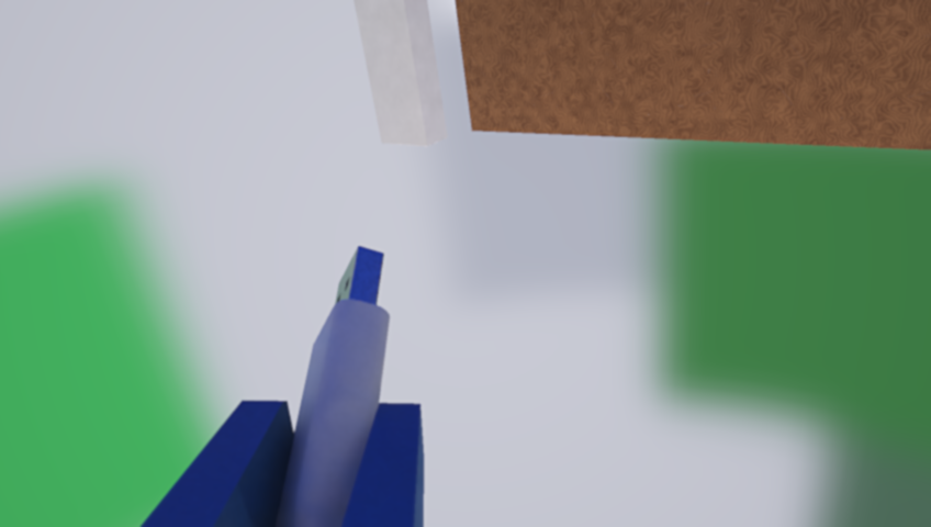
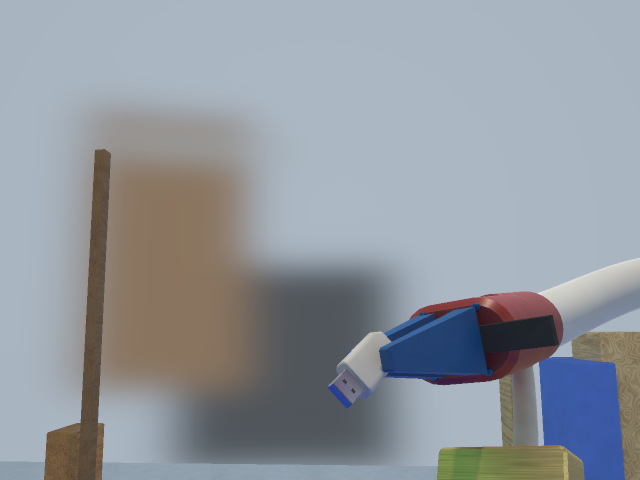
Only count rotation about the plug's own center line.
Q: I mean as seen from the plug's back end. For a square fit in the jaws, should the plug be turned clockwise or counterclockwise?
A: counterclockwise
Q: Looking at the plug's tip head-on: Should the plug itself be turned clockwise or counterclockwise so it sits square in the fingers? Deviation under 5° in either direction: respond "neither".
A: clockwise
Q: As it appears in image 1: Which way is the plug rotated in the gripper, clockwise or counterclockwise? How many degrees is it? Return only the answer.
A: 26° clockwise
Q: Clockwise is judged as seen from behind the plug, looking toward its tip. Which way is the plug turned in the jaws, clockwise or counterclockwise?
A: clockwise
